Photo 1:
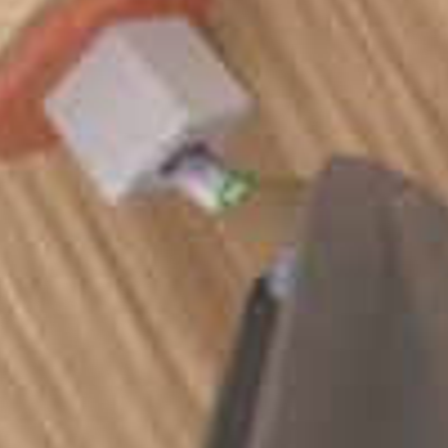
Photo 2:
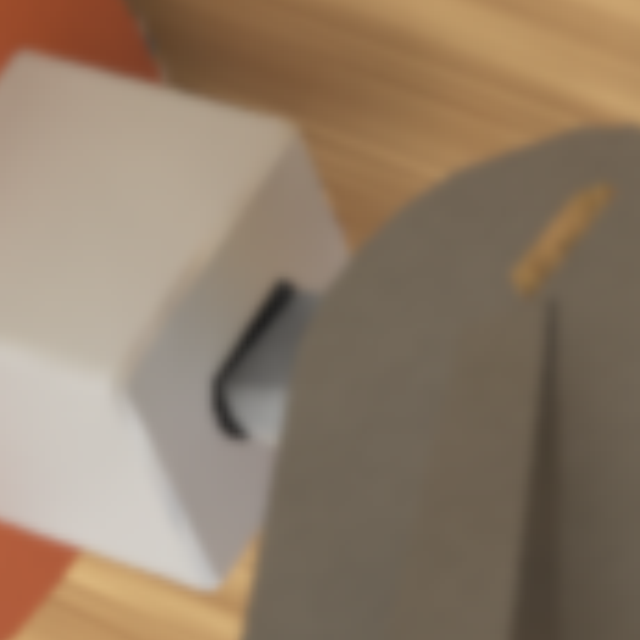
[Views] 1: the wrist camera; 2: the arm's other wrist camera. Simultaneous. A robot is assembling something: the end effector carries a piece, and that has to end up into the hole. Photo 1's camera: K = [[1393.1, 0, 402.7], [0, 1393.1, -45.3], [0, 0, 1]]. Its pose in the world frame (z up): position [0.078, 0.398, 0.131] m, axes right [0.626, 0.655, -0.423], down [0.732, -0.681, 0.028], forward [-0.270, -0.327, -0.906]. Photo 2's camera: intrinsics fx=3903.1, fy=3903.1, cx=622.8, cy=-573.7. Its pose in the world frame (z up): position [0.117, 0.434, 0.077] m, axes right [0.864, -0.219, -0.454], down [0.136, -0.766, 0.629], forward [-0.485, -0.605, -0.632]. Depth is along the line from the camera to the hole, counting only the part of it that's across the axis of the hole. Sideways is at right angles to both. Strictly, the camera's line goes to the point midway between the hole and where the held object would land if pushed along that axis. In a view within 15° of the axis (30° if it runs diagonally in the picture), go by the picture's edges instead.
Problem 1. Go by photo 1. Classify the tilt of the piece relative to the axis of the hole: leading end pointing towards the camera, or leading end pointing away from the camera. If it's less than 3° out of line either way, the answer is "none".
away
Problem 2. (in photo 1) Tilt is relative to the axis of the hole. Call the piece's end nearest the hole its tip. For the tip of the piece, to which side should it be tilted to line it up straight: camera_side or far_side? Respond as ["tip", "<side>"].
["tip", "camera_side"]
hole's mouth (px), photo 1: (186, 155)
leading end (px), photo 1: (193, 164)
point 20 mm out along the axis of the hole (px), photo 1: (307, 314)
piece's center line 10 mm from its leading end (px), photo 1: (265, 207)
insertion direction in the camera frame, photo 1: [-0.63, -0.73, 0.27]
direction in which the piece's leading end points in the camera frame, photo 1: [-0.78, -0.34, 0.52]
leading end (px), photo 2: (284, 366)
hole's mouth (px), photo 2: (259, 358)
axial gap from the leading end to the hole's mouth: 1 mm
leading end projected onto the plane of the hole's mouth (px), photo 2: (259, 359)
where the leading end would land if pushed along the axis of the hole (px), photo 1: (186, 155)
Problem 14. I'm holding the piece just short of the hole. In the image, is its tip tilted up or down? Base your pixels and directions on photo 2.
Down
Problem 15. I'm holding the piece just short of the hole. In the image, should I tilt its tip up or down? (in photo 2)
Up
